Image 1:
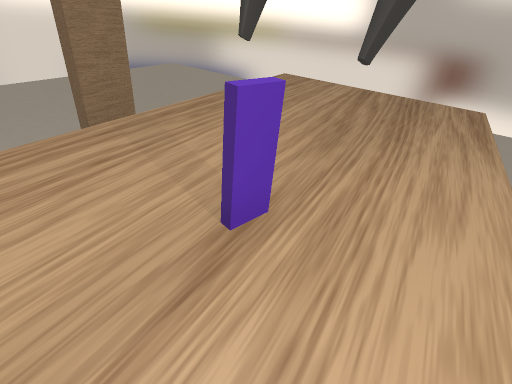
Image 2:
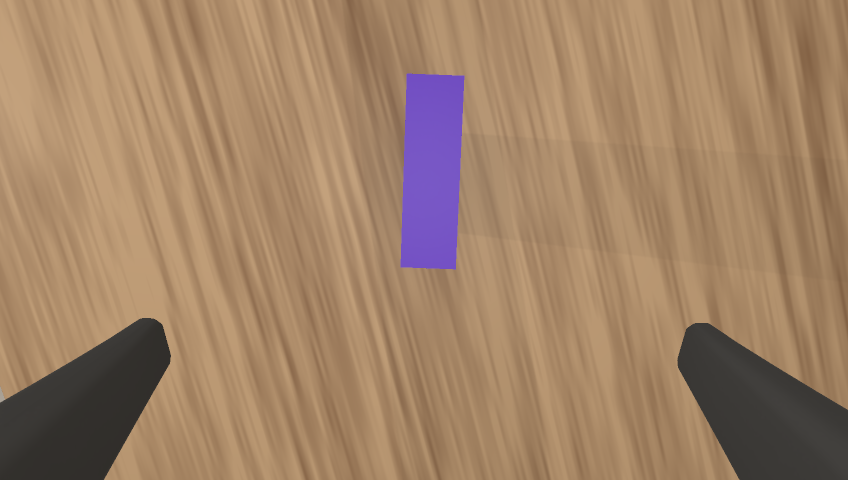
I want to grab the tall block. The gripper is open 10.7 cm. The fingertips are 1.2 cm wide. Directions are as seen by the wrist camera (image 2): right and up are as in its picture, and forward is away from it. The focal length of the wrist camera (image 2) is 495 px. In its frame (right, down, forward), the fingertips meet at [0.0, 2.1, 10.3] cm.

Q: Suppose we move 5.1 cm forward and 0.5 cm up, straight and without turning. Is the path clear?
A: Yes.

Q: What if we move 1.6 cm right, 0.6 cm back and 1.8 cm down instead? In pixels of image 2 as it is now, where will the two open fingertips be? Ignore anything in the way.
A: [231, 437] and [780, 442]

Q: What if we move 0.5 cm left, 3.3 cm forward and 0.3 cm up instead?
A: [210, 305] and [598, 309]

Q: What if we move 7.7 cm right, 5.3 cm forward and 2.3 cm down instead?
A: [497, 379] and [836, 382]

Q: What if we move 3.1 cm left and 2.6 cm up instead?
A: [18, 215] and [532, 219]

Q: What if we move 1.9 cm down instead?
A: [166, 430] and [681, 435]

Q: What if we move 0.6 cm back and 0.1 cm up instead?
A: [150, 342] and [697, 347]
